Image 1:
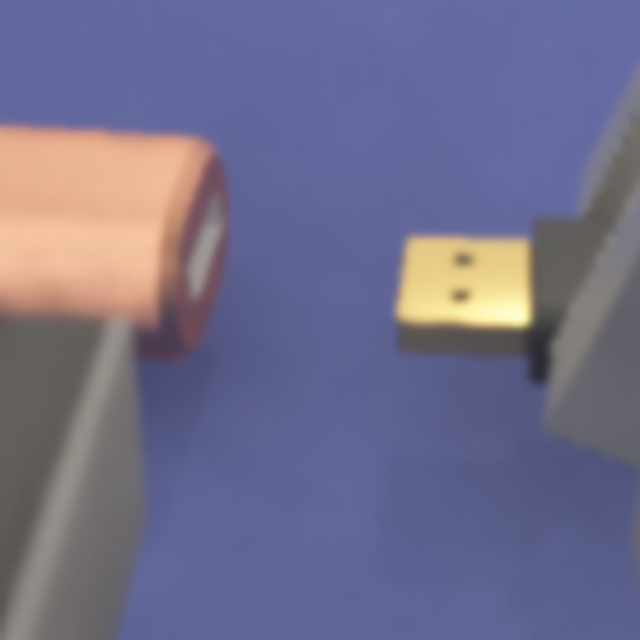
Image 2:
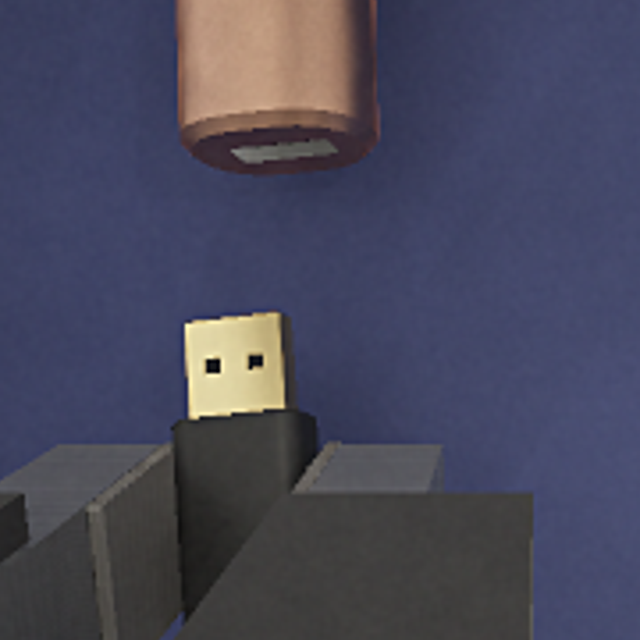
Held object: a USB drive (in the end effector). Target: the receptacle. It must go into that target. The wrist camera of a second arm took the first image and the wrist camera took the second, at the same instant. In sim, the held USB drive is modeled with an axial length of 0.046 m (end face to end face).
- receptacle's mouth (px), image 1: (205, 245)
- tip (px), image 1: (401, 293)
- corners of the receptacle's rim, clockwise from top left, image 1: (217, 188), (221, 224), (194, 304), (188, 267)
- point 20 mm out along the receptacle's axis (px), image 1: (405, 258)
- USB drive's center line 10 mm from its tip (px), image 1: (508, 298)
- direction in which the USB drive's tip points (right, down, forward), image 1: [-1.00, -0.04, 0.09]
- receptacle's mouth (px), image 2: (285, 151)
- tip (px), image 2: (238, 319)
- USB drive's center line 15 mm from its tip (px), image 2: (246, 443)
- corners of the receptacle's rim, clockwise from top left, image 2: (229, 149), (326, 139), (340, 152), (245, 162)
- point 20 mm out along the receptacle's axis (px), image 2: (289, 313)
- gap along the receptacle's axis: 20.5 mm
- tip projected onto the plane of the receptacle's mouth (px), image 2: (234, 153)
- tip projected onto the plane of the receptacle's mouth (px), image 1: (190, 278)

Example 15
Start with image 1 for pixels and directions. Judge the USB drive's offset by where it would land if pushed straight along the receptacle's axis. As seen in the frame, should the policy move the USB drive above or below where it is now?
Above

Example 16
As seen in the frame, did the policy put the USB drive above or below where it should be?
Below

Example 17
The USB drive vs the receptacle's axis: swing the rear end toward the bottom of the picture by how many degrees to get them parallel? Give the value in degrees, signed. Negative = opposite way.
+1.8

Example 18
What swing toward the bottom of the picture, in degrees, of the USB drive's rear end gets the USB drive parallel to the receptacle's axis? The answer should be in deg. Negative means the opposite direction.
+1.8

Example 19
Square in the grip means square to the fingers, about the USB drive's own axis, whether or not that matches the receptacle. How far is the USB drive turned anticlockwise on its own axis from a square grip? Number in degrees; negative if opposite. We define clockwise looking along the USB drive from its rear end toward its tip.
+8.6

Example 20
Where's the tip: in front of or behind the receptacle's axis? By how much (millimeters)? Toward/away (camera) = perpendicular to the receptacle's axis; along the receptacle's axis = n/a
5.3 mm in front

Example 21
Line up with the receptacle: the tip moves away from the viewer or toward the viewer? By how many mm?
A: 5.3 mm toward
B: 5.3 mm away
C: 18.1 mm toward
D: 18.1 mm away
B
